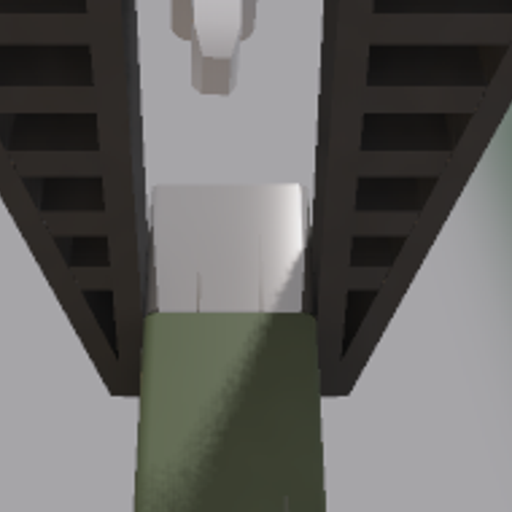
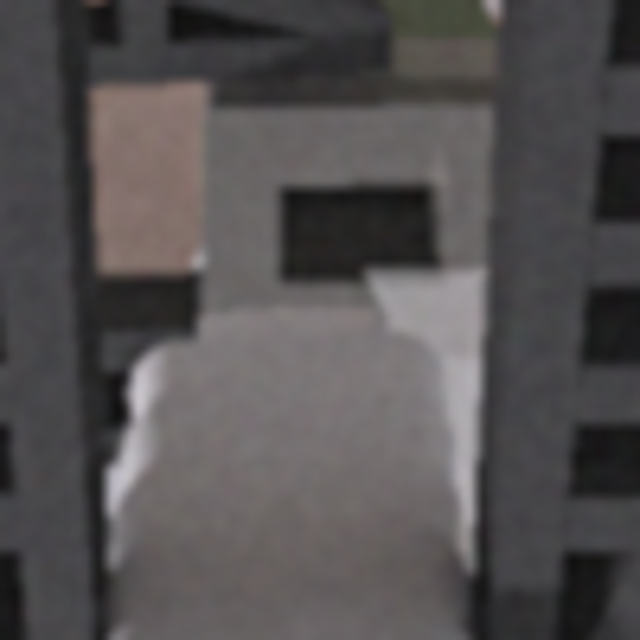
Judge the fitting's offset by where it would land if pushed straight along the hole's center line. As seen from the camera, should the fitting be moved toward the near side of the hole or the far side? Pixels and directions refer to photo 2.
far
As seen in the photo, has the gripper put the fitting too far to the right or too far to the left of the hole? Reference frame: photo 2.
It has put it too far to the left.
